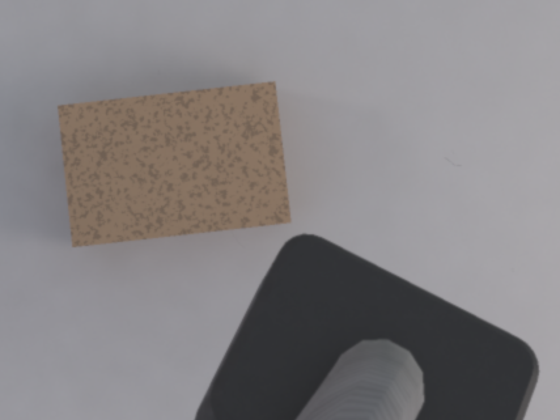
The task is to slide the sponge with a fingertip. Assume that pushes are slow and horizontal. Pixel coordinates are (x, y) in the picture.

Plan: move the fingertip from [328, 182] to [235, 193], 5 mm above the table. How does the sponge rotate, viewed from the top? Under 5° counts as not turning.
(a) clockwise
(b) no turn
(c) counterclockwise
a
